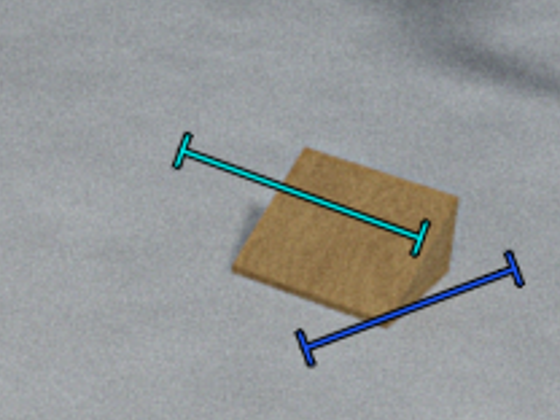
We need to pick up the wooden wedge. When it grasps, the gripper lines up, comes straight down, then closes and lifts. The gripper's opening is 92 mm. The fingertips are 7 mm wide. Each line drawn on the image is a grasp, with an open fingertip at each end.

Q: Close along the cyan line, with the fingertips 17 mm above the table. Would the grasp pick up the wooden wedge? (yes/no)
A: no
